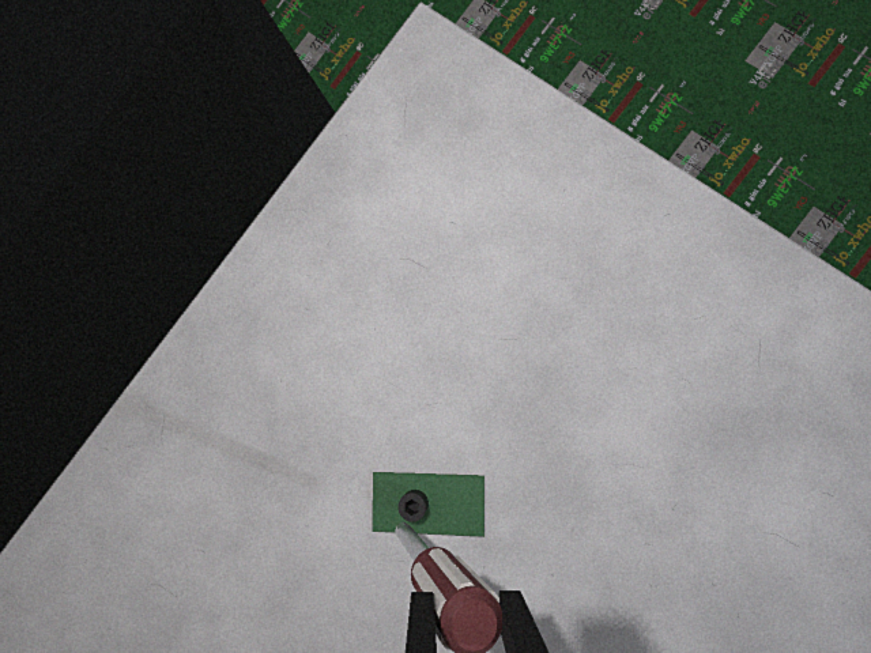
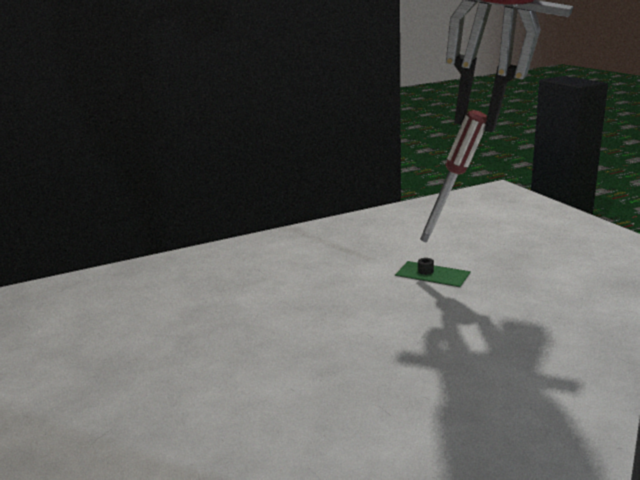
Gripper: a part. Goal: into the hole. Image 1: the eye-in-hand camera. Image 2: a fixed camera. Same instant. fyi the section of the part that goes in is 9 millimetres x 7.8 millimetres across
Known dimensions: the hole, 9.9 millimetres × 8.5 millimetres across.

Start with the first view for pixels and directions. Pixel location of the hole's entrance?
(411, 507)
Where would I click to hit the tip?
(402, 529)
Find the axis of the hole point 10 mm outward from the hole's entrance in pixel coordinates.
(408, 511)
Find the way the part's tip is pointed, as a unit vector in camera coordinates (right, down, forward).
[-0.22, 0.15, 0.96]
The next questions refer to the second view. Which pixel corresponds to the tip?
(423, 240)
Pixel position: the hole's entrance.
(425, 261)
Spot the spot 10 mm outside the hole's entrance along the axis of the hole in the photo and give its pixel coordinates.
(425, 252)
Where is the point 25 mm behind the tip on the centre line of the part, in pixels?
(432, 219)
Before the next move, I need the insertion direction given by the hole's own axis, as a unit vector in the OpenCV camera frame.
[0.05, 0.92, 0.39]
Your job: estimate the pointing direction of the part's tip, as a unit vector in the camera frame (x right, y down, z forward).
[-0.29, 0.83, 0.48]
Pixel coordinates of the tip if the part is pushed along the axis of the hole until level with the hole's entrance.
(423, 263)
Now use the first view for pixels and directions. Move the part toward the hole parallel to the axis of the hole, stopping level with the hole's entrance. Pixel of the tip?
(411, 518)
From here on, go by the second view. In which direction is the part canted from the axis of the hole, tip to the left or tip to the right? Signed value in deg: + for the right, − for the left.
-20
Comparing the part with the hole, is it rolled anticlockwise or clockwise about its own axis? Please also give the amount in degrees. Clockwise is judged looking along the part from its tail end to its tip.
0 degrees
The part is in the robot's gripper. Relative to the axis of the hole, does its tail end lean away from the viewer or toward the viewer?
toward
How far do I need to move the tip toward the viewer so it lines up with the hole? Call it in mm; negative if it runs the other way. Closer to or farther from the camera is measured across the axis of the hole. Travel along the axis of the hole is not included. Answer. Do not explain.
-5.7
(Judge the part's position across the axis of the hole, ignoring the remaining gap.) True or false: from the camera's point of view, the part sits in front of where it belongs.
True
